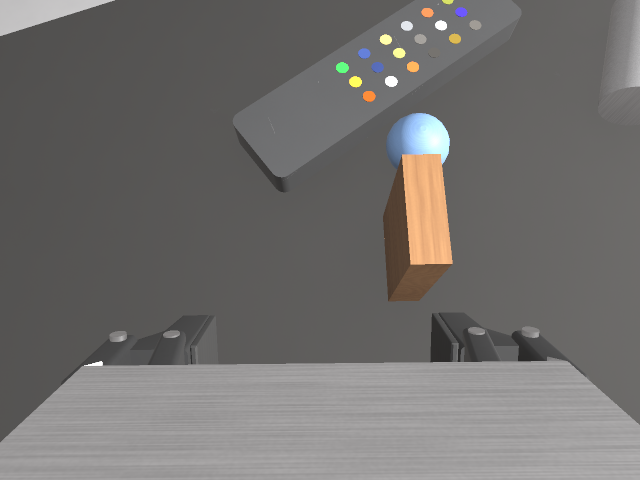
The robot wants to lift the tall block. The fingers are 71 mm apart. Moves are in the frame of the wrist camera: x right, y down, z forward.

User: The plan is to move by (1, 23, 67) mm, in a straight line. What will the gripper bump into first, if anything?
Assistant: Nothing

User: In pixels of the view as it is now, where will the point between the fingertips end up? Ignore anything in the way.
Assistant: (324, 361)

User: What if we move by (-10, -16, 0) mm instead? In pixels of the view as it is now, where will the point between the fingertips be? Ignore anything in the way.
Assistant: (292, 294)

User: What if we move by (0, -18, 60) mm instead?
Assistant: (322, 275)

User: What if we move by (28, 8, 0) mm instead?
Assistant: (408, 368)

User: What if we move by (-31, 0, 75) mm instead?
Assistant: (259, 310)

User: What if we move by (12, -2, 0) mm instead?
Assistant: (360, 337)

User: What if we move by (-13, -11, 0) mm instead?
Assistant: (284, 309)

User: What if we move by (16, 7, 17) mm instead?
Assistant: (367, 353)

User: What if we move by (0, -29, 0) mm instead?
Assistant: (323, 255)
